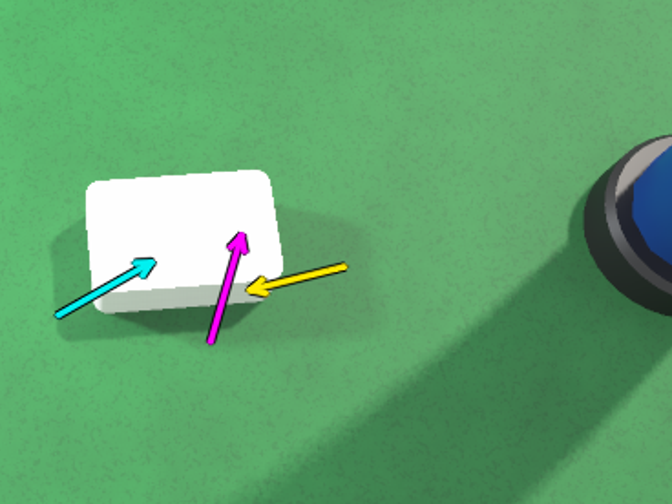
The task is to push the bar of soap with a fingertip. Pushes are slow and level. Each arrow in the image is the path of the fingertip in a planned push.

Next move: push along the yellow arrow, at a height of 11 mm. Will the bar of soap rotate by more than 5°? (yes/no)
yes
